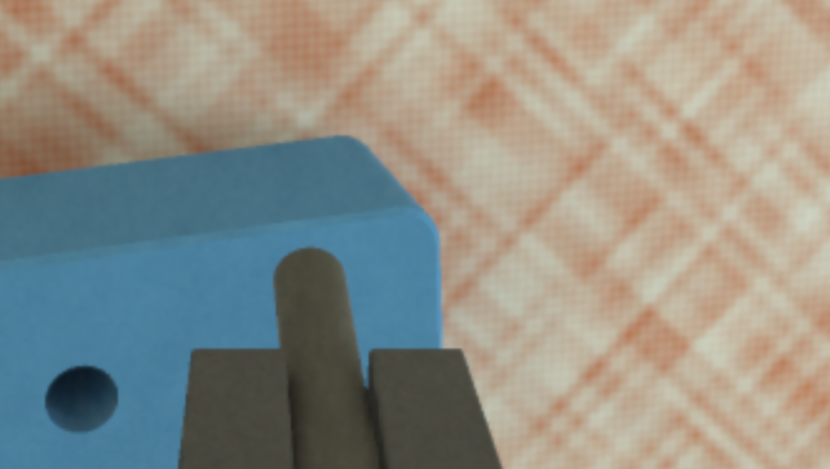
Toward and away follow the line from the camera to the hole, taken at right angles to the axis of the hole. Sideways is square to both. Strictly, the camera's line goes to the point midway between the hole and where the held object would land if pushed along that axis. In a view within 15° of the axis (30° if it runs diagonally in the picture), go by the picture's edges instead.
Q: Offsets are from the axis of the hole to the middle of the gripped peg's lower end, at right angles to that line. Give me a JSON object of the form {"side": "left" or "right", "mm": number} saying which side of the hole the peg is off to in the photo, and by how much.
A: {"side": "right", "mm": 27.4}
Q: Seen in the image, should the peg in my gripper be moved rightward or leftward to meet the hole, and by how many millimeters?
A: Leftward, 27.4 mm
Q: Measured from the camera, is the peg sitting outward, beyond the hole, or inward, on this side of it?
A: Inward
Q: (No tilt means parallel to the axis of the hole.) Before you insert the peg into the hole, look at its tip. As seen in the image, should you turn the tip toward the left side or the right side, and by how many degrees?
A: The left side, 12 degrees
